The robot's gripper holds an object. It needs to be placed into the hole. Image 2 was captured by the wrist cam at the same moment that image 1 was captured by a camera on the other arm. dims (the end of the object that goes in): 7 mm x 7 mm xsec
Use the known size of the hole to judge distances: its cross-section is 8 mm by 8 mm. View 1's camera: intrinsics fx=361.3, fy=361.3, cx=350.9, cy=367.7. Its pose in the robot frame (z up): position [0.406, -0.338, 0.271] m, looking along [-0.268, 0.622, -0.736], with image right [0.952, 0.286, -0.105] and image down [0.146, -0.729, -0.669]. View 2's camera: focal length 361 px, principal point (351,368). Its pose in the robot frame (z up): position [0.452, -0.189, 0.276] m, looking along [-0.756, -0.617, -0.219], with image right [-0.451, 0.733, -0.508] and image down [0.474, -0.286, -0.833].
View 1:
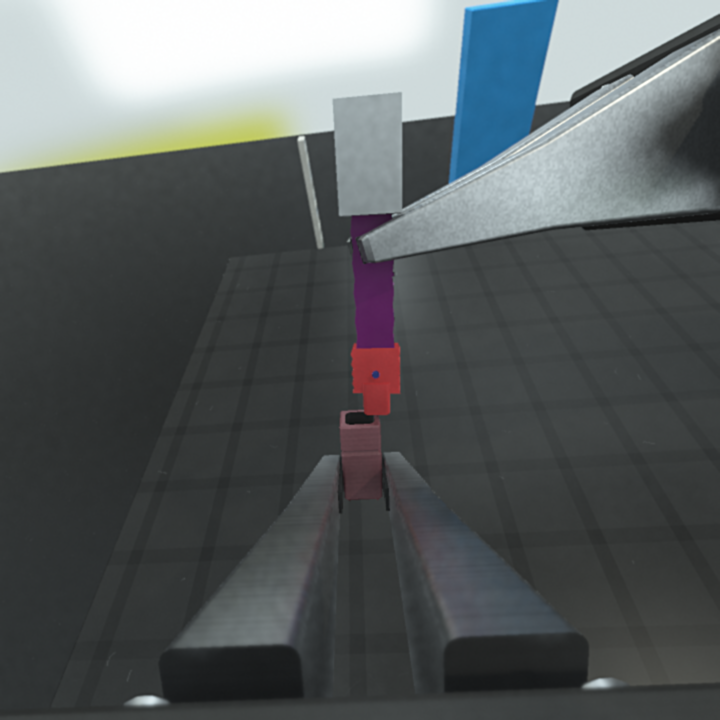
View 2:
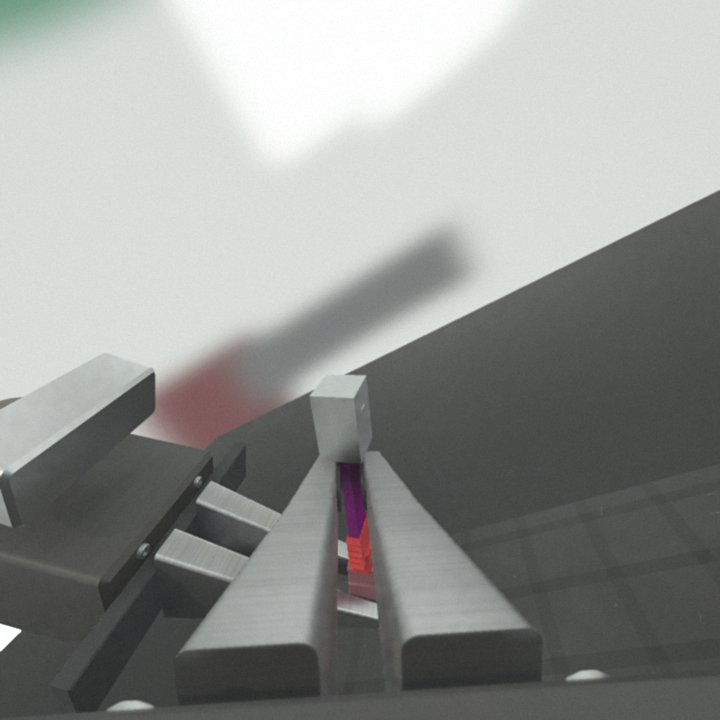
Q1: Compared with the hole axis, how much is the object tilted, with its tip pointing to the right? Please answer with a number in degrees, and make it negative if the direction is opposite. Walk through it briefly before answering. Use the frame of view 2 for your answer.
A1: Tip at (363,564)
50 mm back along its center line: (347,445)
If it were straight, that would be at (358,445)
The difference has a component of 11.5 px to the left
At about 3.44 px/mm, that's 11.5 / 3.44 = 3.3 mm
Its rear end leans asin(3.3 / 50) = 4° that way, so its tip points to the right
So: 4

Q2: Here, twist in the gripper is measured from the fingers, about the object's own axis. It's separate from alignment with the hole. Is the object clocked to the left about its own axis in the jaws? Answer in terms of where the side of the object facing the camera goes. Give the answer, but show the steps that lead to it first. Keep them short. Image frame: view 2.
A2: Across its tip, its midline runs from (353,562) to (372,566)
Square in the fingers, that would run from (353,565) to (373,563)
So it's rolled about 18° to the left
So: Yes

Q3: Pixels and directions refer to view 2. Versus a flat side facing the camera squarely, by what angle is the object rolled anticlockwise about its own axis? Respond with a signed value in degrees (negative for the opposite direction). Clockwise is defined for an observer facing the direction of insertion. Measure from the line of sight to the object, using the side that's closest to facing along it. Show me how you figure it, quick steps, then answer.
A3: Across its tip, its midline runs from (353,562) to (372,566)
Square to the camera, that would run from (353,566) to (373,563)
So it's rolled about 21° clockwise
So: -21

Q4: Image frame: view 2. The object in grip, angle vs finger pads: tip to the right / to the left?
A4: Right

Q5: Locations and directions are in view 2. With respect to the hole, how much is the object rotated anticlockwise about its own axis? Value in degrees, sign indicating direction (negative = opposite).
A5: -7

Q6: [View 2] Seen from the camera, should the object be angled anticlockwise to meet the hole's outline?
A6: Yes

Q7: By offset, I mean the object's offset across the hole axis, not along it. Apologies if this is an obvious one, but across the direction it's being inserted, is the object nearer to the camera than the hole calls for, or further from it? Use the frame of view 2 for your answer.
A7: nearer

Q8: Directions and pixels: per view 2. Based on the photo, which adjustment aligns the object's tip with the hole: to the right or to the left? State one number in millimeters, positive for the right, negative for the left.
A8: 0.6

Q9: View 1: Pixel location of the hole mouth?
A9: (359,417)

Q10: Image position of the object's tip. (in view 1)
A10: (377,409)

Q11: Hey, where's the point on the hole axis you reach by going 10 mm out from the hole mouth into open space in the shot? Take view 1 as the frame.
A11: (357,383)

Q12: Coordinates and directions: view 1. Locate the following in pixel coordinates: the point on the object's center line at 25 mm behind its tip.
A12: (374,320)

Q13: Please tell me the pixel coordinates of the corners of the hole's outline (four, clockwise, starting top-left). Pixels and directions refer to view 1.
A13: (345,412), (373,410), (374,423), (344,425)

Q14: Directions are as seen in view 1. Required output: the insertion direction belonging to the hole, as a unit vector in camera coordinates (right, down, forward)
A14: [0.05, 0.95, 0.31]

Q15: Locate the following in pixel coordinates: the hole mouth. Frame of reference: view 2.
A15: (364,556)

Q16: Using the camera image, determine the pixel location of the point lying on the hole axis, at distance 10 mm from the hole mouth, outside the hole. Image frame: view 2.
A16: (363,536)

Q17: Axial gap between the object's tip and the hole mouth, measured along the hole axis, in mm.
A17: 2.2 mm

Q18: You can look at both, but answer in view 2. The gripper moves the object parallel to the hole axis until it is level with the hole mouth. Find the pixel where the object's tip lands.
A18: (363,569)

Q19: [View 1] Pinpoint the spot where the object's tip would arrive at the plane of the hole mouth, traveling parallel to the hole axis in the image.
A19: (377,416)
